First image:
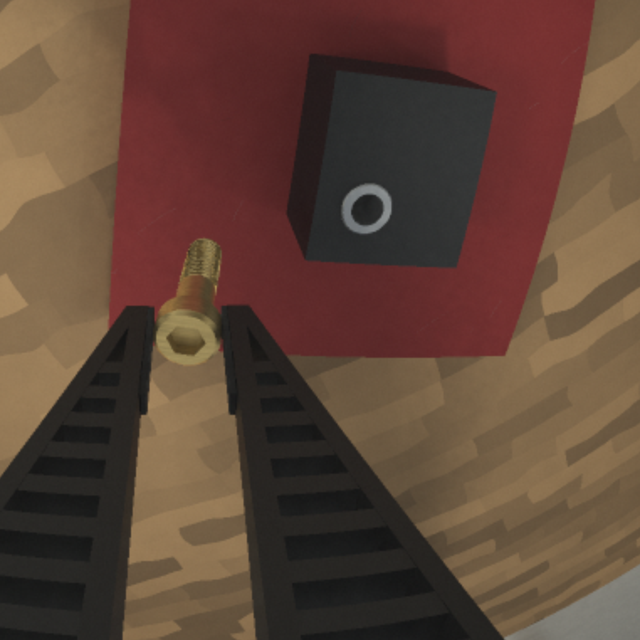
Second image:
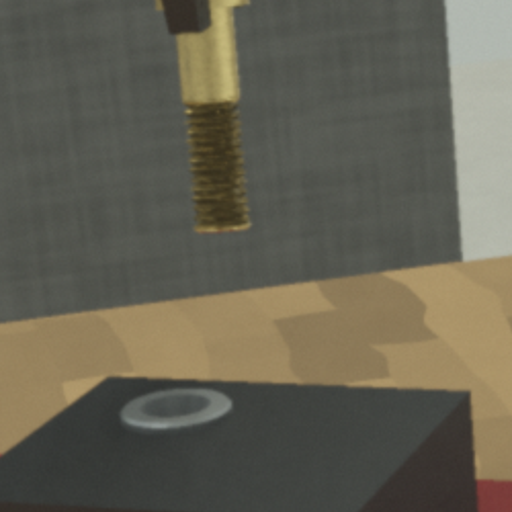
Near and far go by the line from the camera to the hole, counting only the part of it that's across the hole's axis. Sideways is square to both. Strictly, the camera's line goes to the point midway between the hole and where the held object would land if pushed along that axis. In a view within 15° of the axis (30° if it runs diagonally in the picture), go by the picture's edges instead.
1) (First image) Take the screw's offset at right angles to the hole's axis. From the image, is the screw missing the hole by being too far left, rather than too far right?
Yes
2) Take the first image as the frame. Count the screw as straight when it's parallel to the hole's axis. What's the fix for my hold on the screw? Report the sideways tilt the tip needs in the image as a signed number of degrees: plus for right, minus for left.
-7°
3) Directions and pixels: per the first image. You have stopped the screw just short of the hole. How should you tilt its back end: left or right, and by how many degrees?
Right, 7°
